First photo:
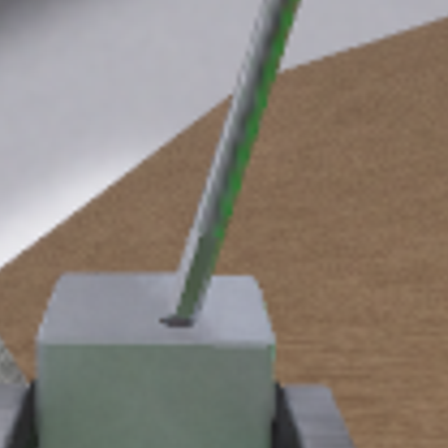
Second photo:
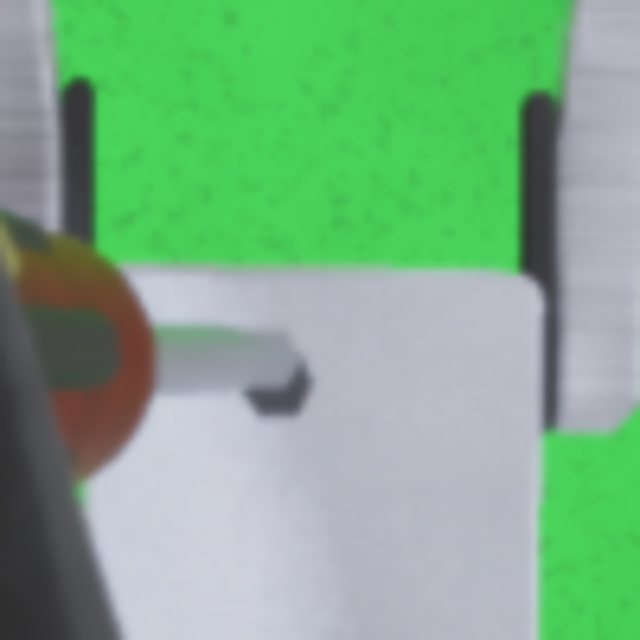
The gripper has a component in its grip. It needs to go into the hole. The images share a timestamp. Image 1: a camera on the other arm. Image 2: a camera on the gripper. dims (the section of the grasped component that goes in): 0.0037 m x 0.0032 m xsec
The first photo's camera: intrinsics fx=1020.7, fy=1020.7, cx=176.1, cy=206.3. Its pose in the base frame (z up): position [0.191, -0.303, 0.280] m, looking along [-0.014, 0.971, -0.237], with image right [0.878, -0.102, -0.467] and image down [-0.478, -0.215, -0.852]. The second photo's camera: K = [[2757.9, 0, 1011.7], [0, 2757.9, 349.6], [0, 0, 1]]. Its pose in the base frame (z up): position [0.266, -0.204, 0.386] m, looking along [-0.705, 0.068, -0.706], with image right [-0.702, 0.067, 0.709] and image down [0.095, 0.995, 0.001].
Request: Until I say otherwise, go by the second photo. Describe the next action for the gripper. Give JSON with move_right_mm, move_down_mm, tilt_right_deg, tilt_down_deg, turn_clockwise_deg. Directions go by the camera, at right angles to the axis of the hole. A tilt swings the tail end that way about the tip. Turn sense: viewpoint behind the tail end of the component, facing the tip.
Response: {"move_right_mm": 0.3, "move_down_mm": 1.6, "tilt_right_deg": 16, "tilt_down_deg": 3, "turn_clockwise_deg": 0}
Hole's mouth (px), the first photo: (178, 320)
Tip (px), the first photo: (182, 314)
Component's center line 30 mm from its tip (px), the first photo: (264, 52)
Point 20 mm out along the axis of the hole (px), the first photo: (181, 144)
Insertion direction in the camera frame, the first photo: [-0.01, 0.98, 0.21]
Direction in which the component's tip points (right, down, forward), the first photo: [-0.28, 0.93, 0.24]
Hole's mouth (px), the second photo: (275, 384)
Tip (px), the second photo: (270, 358)
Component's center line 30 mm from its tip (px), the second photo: (107, 361)
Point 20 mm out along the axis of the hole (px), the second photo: (286, 407)
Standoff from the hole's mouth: 1.3 mm
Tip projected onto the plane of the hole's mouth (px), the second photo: (270, 357)
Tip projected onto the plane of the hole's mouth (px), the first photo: (182, 325)
